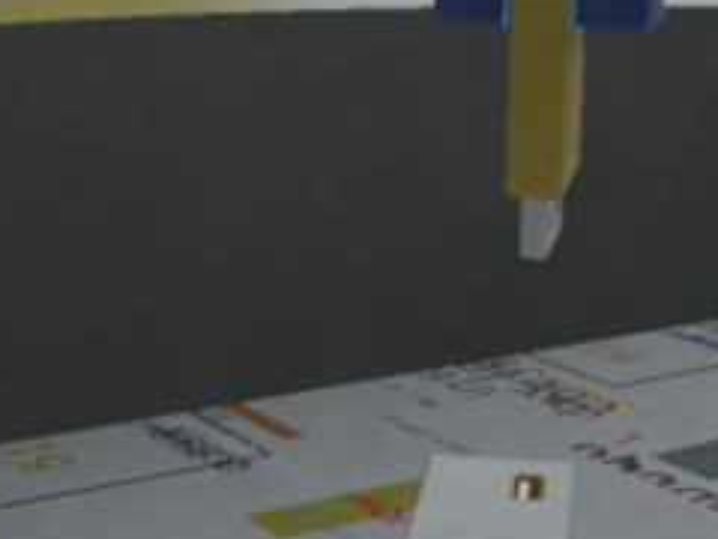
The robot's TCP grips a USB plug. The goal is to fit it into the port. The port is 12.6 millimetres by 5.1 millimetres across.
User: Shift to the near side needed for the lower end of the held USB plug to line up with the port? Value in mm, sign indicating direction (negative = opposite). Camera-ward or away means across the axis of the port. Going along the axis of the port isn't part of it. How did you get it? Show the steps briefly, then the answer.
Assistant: Bottom at (540, 243), port at (528, 487)
Gap along the axis ≈ 44.7 mm
Pushed straight in, it lands at (528, 486)
Its miss has a component of 0.4 px to the far side
Scale that way ≈ 1.89 px/mm
Offset = 0.4 / 1.89 = 0.2 mm
Answer: 0.2
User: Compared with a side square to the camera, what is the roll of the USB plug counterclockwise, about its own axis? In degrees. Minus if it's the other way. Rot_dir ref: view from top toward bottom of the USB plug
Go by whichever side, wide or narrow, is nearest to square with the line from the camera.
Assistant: -12
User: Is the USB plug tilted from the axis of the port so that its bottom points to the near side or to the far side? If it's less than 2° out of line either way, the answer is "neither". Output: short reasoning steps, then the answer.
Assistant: If it were straight, the USB plug would be seen about 79° from end-on
It's seen about 63° from end-on
Its top leans 79 - 63 = 16° to the near side, so its bottom points to the far side
Answer: far side
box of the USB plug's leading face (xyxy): [519, 226, 560, 260]
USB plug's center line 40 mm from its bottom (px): (548, 24)
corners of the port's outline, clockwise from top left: (516, 474), (543, 476), (541, 500), (512, 498)
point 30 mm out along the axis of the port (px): (536, 325)
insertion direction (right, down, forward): [-0.01, 0.96, 0.29]
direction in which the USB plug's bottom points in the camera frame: [0.04, 0.84, 0.54]
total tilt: 16°
